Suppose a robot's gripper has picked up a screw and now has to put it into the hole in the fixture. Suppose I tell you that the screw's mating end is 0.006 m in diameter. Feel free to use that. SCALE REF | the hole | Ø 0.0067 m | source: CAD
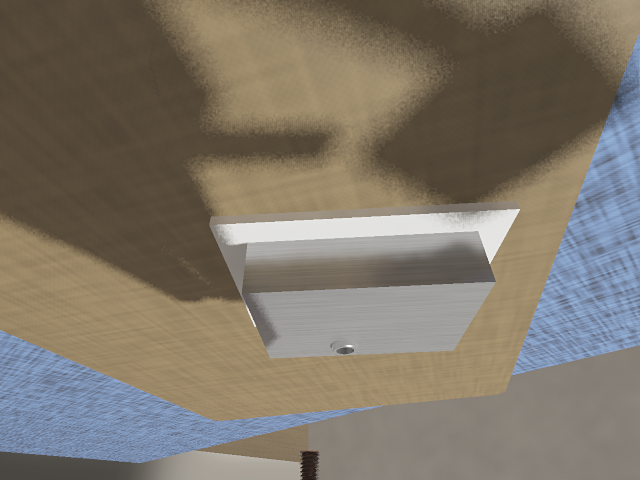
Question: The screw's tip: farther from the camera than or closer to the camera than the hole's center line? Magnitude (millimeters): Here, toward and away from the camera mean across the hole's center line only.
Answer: Closer, 14 mm
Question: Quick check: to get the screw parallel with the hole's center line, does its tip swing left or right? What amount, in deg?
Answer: Left, 2 degrees
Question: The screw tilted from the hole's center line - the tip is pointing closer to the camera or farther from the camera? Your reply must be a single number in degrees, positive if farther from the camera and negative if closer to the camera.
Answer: -3
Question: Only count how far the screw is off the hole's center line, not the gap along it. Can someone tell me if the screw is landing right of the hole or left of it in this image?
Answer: It's landing left of it.
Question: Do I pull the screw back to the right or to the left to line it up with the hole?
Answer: right
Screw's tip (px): x=309, y=450
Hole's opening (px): x=345, y=350
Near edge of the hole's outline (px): x=345, y=347
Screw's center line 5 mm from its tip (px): x=309, y=471
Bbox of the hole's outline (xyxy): [336, 347, 354, 354]
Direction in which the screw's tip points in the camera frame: [0.01, -0.83, 0.56]
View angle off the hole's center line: 69 degrees
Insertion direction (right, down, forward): [-0.02, -0.80, 0.60]
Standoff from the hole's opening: 34 mm
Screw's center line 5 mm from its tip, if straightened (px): x=309, y=471
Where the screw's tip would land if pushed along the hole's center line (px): x=308, y=337
